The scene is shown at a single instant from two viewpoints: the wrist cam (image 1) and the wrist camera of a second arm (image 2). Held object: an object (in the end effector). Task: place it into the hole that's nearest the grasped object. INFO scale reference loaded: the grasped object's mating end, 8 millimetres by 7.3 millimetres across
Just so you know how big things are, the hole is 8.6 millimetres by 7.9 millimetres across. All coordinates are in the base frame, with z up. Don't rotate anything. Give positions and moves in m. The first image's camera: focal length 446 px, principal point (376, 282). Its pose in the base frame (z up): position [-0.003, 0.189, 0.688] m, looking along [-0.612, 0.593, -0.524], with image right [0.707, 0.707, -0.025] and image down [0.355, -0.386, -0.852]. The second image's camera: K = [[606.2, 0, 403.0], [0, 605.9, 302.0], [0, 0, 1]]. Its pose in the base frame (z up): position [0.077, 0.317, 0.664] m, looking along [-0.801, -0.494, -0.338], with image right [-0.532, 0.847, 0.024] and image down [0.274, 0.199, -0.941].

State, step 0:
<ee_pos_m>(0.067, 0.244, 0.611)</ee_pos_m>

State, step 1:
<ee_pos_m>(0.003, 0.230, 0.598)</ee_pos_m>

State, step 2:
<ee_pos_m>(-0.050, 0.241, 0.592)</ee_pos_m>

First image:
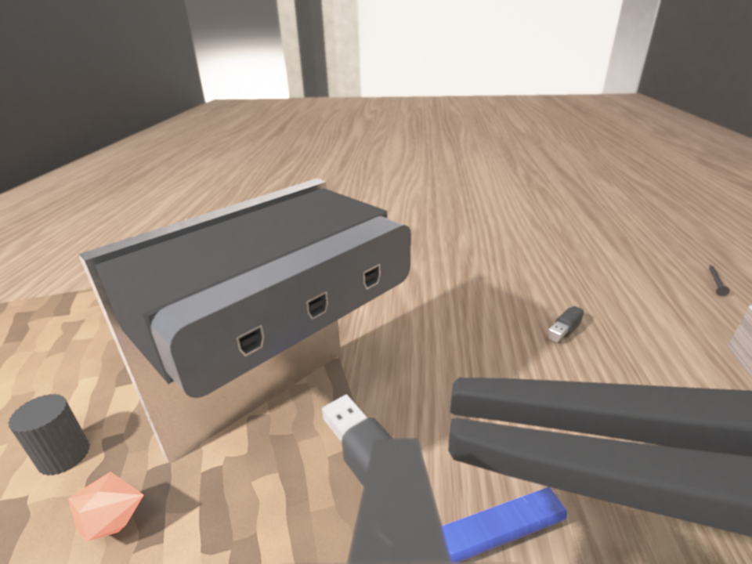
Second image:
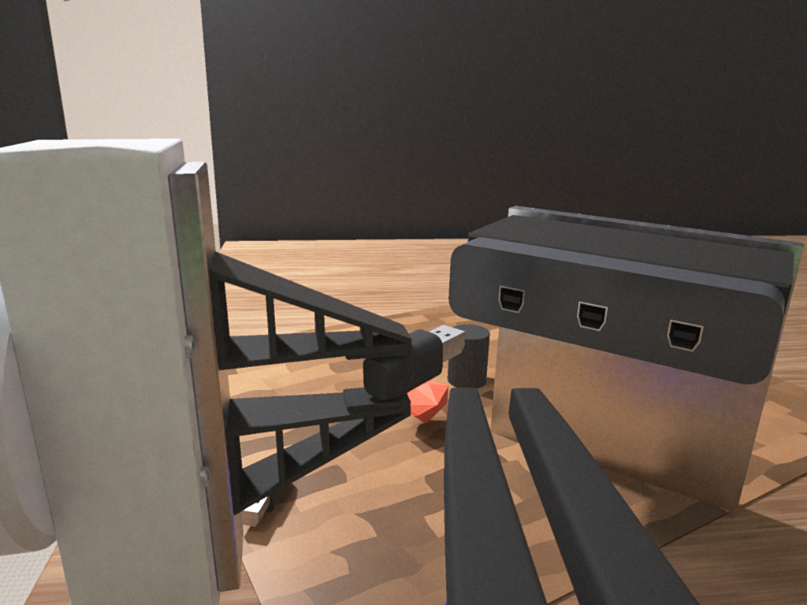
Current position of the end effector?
(-0.050, 0.241, 0.592)

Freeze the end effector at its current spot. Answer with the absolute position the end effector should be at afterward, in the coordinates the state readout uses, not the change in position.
(-0.050, 0.241, 0.592)

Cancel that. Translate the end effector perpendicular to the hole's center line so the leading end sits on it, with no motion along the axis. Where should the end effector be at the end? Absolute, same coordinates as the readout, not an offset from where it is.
(-0.050, 0.241, 0.592)

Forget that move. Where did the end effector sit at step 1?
(0.003, 0.230, 0.598)
